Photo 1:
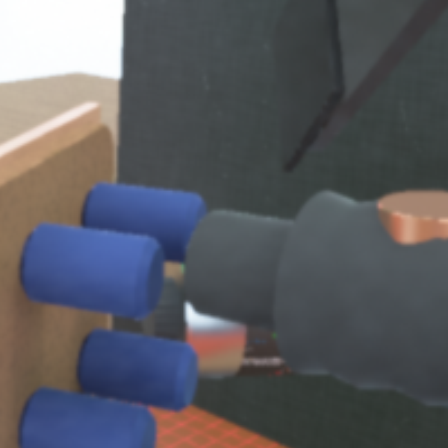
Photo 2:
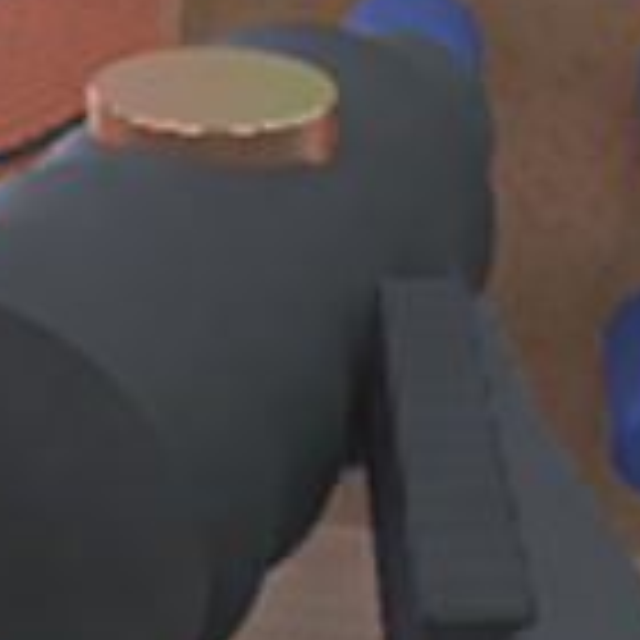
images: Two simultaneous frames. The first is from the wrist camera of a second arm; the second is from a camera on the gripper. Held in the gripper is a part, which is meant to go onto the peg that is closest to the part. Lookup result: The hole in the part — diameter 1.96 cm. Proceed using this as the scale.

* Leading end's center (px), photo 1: (210, 262)
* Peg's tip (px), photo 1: (155, 279)
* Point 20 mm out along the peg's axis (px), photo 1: (245, 293)
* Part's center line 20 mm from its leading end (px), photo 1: (296, 278)
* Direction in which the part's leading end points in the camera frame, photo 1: [-0.78, -0.12, 0.61]
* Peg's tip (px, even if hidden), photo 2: (398, 131)
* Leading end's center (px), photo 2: (395, 127)
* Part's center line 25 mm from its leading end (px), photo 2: (308, 209)
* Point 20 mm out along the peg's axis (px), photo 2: (387, 207)
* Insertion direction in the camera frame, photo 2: [0.15, -0.55, 0.82]
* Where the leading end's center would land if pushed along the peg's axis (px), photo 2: (401, 85)
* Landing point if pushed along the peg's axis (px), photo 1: (156, 255)
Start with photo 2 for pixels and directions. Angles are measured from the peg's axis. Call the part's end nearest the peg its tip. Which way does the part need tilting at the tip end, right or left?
Left
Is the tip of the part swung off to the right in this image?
Yes.
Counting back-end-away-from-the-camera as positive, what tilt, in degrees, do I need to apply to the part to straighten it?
2 degrees
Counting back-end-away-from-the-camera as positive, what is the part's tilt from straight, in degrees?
-2 degrees
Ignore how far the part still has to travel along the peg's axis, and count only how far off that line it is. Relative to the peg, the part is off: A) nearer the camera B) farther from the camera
A
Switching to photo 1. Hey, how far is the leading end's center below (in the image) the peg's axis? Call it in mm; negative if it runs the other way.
-5.4
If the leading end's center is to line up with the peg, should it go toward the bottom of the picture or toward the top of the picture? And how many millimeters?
5.4 mm down
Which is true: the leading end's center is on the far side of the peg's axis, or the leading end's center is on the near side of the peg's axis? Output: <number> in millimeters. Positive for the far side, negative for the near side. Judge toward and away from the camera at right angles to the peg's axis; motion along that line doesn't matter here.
-2.0
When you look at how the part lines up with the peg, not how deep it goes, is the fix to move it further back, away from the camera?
Yes
